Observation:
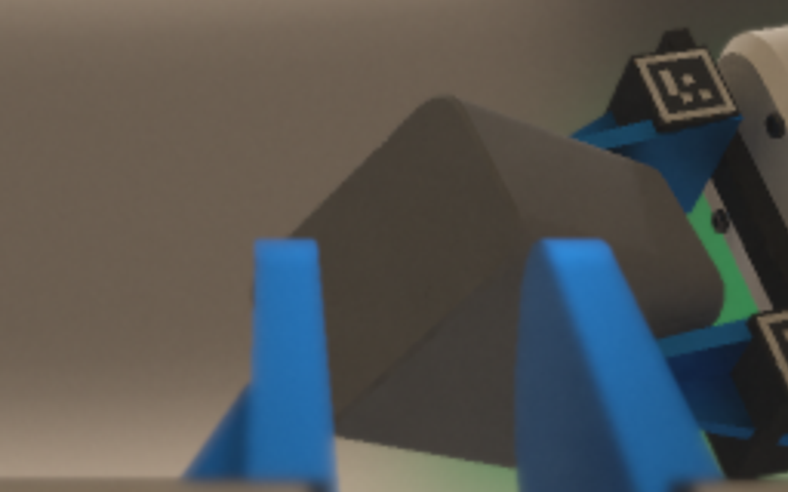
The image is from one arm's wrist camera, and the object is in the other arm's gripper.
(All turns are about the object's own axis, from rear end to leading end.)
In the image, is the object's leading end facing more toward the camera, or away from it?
toward

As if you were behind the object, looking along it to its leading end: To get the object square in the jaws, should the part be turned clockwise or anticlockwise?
anticlockwise

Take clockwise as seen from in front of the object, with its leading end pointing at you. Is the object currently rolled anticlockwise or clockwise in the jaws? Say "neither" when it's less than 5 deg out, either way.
anticlockwise

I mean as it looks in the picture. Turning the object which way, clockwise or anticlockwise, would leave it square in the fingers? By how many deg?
clockwise, 6 deg

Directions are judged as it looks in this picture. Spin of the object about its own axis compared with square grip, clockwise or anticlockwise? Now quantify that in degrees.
anticlockwise, 6 deg
